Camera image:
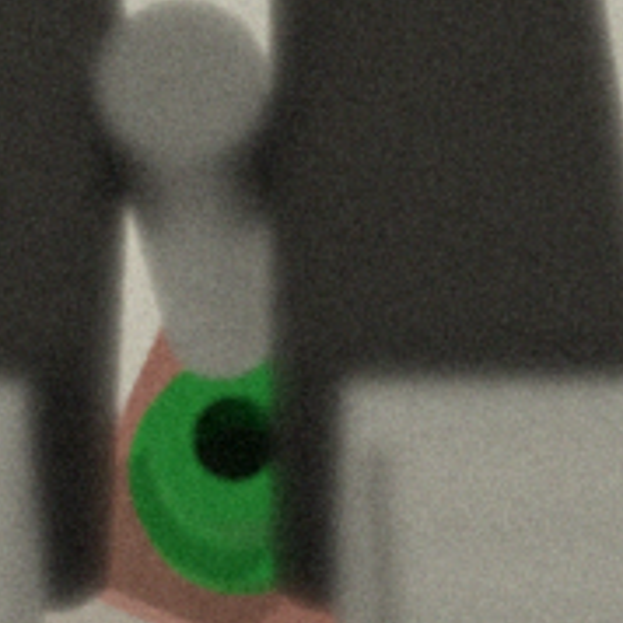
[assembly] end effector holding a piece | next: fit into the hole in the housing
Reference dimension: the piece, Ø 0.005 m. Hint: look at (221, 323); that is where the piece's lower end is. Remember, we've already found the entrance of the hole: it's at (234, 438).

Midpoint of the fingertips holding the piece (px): (197, 35)
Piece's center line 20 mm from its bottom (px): (202, 209)
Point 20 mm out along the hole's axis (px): (224, 376)
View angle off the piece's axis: 12°
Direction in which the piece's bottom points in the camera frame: [0.02, 0.27, 0.96]
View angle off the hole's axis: 9°

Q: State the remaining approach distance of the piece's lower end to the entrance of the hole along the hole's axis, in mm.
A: Hard to tell when looking along the axis: roughly 27 to 42 mm. A look from the side would settle it.
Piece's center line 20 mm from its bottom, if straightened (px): (202, 209)
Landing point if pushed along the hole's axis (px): (241, 448)
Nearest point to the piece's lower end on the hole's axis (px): (212, 310)

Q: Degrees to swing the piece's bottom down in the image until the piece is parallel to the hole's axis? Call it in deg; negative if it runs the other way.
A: 0

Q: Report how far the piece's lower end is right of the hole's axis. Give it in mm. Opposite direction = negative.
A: 0.4
